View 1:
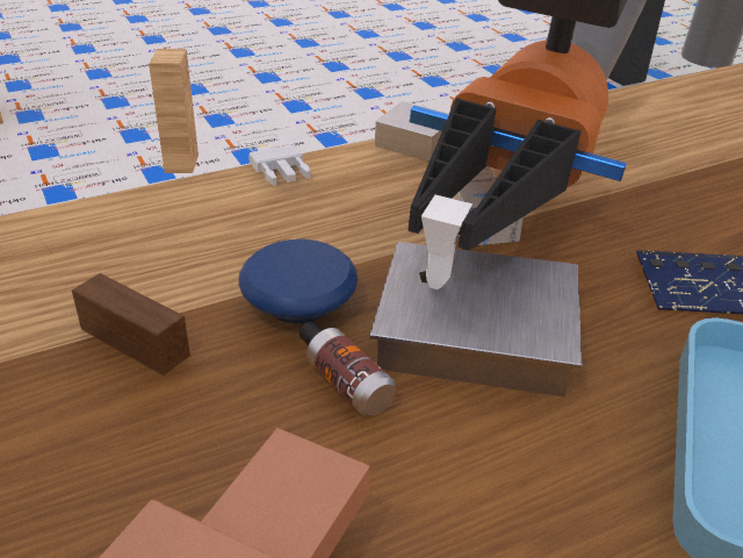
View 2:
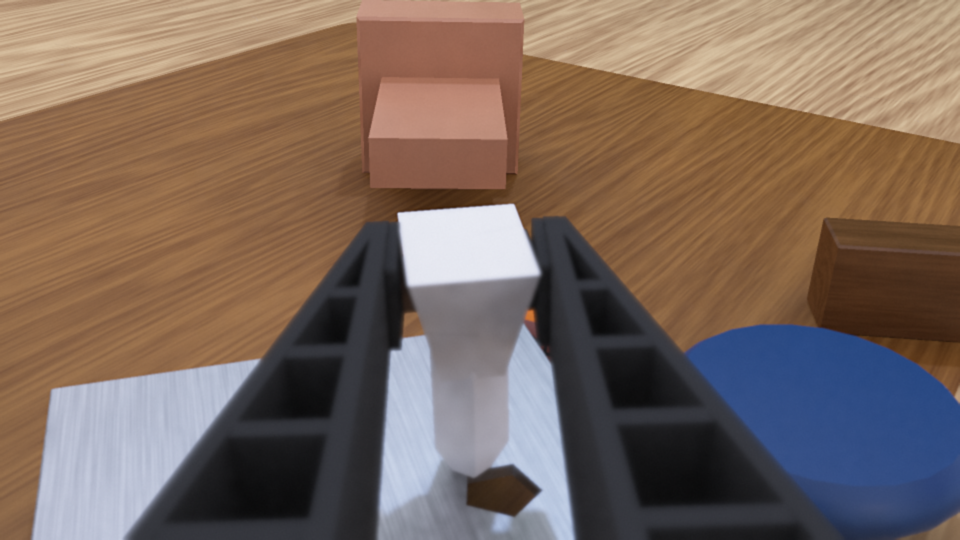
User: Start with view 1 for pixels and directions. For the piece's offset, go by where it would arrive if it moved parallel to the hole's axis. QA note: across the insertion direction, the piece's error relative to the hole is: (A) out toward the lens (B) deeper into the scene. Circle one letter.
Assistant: A

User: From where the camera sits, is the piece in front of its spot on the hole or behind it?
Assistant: in front

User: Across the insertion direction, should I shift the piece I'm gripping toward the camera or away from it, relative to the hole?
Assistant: I should shift it away from the camera.

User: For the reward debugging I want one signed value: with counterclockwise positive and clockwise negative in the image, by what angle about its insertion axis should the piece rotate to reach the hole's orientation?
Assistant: 10°

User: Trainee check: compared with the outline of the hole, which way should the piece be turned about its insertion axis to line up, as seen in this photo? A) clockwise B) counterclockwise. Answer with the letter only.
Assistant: B

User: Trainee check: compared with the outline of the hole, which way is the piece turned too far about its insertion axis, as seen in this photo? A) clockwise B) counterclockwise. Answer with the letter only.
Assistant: A

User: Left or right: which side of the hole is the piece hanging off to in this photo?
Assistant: right

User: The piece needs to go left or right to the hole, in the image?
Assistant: Left

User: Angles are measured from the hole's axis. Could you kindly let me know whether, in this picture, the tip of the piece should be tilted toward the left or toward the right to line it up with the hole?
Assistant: The tip should be tilted toward the right.

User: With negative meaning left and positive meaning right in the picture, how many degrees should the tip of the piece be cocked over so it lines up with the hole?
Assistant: 3°

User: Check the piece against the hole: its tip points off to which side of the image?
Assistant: Left
